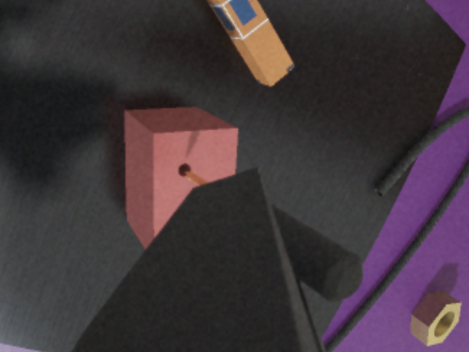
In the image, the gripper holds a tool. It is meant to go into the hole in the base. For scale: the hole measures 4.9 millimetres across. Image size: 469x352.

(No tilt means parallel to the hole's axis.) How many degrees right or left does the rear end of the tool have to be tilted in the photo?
4.4° left.
